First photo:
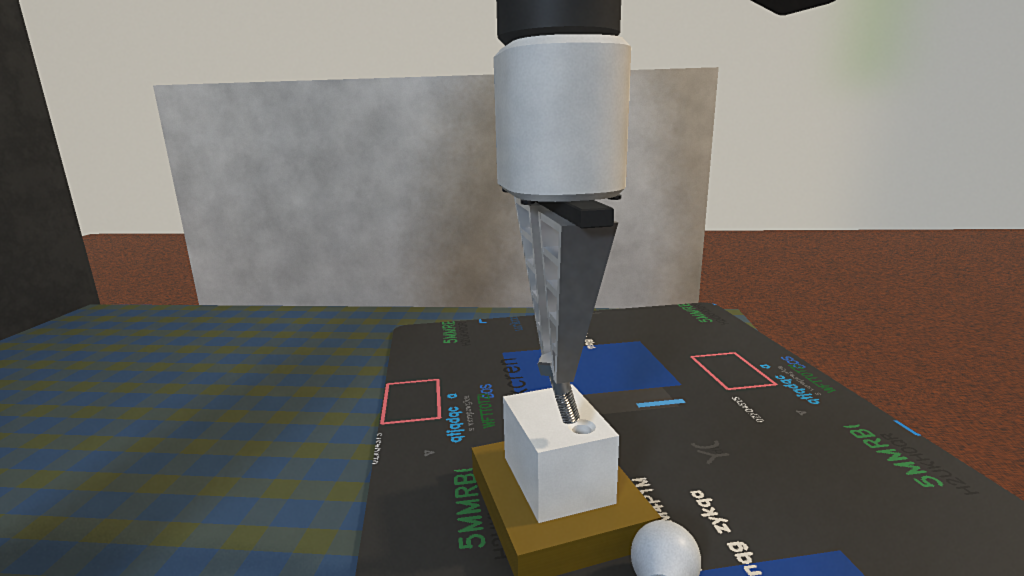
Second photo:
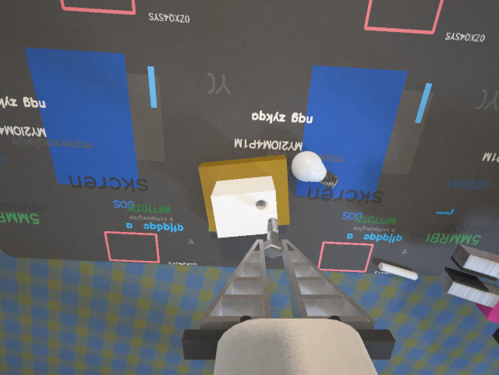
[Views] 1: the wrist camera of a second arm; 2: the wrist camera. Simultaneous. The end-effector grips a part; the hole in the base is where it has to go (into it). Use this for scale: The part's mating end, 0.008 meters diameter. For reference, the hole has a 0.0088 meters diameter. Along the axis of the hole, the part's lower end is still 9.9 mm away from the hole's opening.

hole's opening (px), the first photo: [581, 426]
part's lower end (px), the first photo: [571, 419]
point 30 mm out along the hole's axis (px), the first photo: [583, 366]
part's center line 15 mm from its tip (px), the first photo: [562, 389]
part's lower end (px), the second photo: [272, 220]
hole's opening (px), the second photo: [261, 206]
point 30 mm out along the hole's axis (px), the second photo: [263, 225]
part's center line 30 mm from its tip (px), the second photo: [272, 251]
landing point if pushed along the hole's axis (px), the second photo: [271, 214]
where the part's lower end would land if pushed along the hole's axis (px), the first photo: [571, 439]

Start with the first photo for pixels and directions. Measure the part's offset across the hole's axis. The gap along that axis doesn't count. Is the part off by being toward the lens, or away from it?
Toward the lens, 10.8 mm.

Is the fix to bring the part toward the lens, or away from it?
Away from the lens, 10.8 mm.

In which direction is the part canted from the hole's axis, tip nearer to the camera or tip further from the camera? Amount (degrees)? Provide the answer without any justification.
0 degrees

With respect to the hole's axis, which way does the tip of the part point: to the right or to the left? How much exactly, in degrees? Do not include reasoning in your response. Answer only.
right, 15 degrees

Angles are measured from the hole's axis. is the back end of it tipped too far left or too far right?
left

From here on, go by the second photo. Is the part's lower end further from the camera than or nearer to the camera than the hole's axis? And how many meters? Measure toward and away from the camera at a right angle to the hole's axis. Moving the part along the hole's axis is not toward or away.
further, 0.0092 m

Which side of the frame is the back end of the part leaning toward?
Left
